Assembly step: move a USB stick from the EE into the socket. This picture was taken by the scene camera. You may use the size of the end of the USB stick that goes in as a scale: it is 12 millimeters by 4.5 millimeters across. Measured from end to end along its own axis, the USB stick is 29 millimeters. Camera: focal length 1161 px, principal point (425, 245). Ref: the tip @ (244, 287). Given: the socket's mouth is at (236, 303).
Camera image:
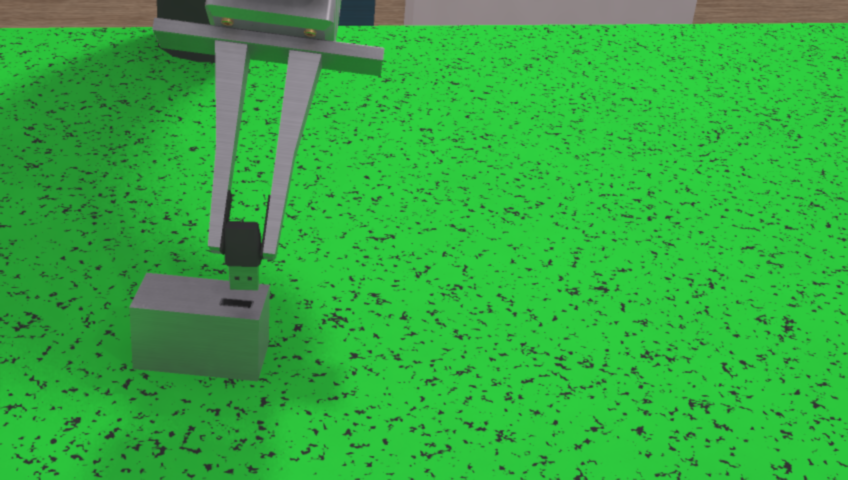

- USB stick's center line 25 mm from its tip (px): (242, 234)
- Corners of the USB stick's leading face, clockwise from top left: (231, 285), (259, 285), (258, 290), (229, 290)
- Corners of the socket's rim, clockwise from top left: (222, 298), (252, 301), (250, 308), (220, 305)
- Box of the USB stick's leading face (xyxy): [229, 285, 259, 290]
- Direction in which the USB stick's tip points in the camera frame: [-0.03, 0.90, 0.44]
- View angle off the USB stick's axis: 62°
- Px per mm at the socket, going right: 2.4
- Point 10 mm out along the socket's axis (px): (236, 283)
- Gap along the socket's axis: 6.8 mm
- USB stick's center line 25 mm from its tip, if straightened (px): (245, 236)
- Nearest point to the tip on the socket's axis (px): (236, 289)
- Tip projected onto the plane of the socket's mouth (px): (244, 301)
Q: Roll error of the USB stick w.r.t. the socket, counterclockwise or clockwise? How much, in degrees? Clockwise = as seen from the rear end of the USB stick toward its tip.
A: Counterclockwise, 2°
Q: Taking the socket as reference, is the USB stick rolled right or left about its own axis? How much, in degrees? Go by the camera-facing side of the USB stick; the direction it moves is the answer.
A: Right, 2°
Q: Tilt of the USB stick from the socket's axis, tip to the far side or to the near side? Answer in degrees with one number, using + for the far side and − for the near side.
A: -5
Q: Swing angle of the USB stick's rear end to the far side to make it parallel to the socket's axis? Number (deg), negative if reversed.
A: -5
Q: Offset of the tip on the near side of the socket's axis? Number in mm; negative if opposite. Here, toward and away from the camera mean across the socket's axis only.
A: -1.3
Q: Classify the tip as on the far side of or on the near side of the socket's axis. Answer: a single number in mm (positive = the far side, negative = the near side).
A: 1.3
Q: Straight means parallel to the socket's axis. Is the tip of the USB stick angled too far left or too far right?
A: Too far right
